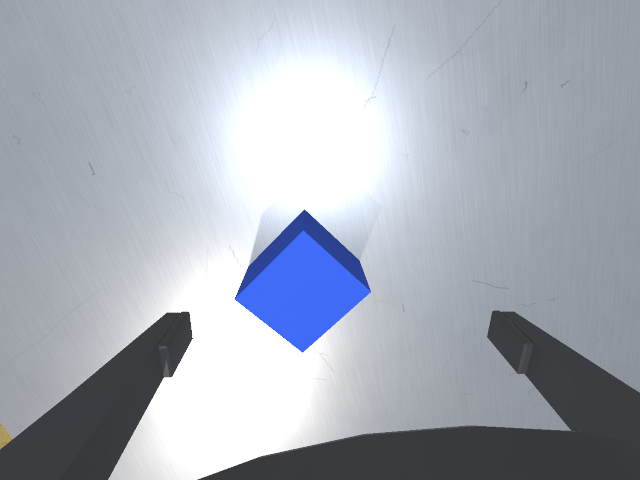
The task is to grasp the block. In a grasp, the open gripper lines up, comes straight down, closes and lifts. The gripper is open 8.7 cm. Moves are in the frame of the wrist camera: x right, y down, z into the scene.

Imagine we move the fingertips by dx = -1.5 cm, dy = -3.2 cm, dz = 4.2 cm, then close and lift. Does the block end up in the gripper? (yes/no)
no

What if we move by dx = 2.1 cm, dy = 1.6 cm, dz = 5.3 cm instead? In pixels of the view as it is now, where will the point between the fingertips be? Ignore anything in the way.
[381, 329]

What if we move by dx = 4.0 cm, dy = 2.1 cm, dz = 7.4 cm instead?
[411, 328]

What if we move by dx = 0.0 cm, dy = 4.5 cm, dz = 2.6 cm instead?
[337, 429]

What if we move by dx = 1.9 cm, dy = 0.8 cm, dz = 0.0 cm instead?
[405, 351]
